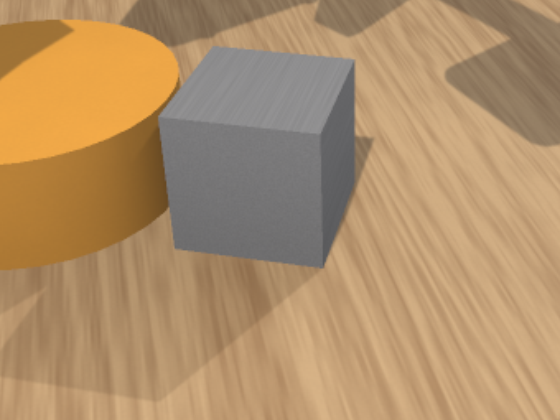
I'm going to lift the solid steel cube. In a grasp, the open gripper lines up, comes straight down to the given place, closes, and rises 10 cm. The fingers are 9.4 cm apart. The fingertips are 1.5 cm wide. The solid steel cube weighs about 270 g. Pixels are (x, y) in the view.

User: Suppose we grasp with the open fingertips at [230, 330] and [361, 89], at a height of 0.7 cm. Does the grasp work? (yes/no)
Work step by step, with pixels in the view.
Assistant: Way in: clear.
The fingers overlap it by 2.5 cm from their tips.
Width at the pads: 3.2 cm
Once gripped, the pads press on it head-on.
Weight: about 270 g
Center of mass: [265, 152], 1.1 cm horizontally from the middle of where it's gripped
The pads can hold that.
Answer: yes
